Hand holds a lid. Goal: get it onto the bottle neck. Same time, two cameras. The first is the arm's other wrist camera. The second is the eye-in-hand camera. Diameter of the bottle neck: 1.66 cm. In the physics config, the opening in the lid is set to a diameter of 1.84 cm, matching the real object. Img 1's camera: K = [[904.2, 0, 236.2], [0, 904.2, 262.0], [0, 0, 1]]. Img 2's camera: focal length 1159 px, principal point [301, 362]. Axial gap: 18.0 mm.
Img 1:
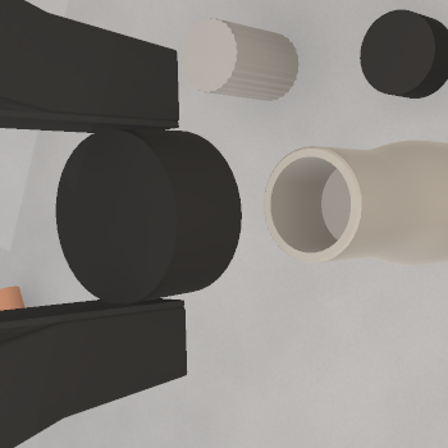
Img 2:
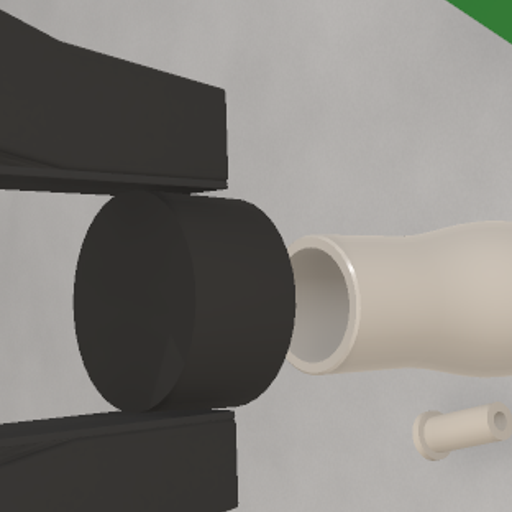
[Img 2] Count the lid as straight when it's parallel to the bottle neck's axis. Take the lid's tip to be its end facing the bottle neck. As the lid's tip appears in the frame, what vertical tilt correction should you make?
Tip tilted up
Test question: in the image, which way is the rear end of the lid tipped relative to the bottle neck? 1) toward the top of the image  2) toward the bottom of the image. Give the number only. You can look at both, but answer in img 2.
1
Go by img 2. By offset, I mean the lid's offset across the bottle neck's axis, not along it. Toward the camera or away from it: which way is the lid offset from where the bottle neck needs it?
Toward
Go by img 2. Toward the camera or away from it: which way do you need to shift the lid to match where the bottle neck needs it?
Away
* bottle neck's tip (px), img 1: [309, 204]
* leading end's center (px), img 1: [180, 212]
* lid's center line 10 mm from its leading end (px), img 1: [124, 216]
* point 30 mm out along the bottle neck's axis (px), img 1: [165, 207]
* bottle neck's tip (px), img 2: [310, 305]
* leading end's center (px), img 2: [229, 303]
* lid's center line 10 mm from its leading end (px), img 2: [147, 301]
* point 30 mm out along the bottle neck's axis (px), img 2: [85, 312]
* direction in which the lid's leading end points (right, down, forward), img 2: [0.75, -0.02, 0.66]
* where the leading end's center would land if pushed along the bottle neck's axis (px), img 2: [358, 299]
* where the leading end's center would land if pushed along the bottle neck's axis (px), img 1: [261, 210]
